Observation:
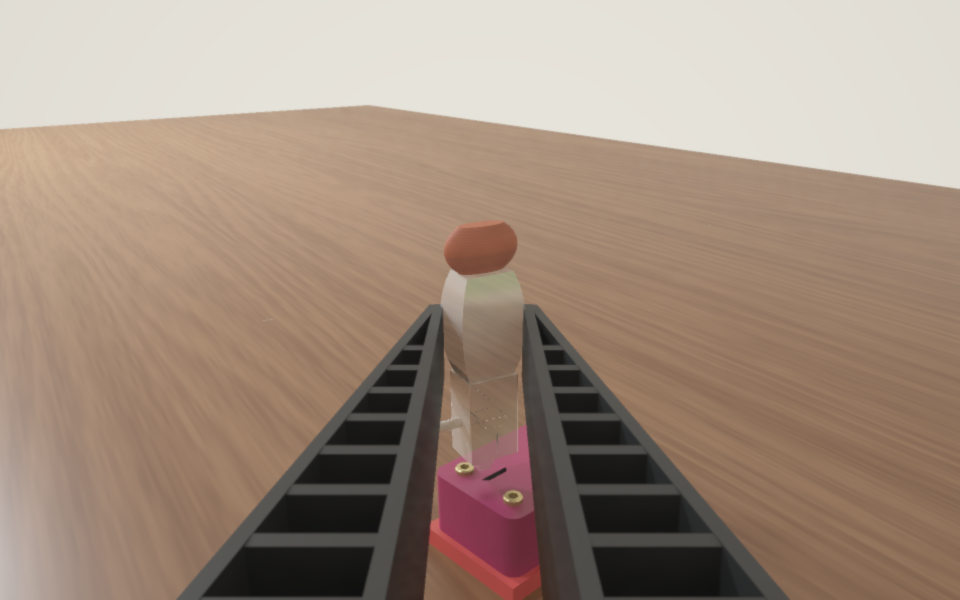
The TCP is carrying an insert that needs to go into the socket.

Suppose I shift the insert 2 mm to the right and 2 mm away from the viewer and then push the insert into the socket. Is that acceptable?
Not yet. Roll the insert 15° anticlockwise, as seen from its upper end. Then make that move, and slide it straight in.
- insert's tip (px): (485, 469)
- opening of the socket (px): (495, 474)
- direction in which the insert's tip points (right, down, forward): [0.02, 0.94, 0.34]
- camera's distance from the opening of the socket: 17.2 cm
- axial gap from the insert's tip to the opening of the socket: 3 mm
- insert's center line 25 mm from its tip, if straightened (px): (483, 367)
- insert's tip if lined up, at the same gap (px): (495, 463)
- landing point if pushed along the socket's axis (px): (485, 480)
